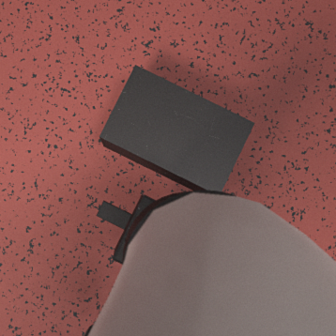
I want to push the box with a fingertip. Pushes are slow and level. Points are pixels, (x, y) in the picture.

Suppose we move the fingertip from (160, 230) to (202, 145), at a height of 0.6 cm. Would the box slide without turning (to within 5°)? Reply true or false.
false

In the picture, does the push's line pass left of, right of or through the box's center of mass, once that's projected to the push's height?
Right of it
